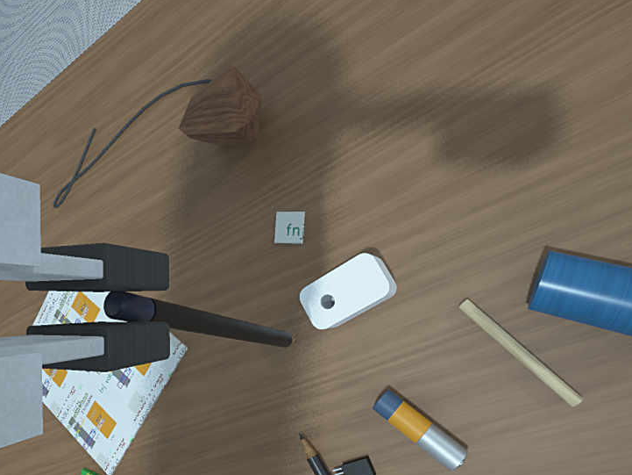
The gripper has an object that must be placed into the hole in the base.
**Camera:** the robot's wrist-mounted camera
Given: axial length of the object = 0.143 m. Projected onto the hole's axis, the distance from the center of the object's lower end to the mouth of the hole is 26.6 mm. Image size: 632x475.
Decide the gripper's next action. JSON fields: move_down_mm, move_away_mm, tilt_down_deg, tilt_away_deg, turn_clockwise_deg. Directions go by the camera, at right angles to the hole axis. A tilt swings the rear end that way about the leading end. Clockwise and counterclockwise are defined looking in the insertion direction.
{"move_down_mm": -19.2, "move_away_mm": -11.9, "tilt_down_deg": 8, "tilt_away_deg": 1, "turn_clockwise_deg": 0}
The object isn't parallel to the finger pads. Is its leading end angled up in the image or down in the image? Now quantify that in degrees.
Down, 8.3°
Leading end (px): (295, 341)
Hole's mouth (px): (327, 301)
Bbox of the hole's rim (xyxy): [320, 294, 334, 309]
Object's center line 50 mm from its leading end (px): (256, 333)
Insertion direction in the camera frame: [0.48, -0.01, 0.88]
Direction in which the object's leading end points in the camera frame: [0.47, 0.14, 0.87]
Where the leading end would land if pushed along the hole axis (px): (311, 338)
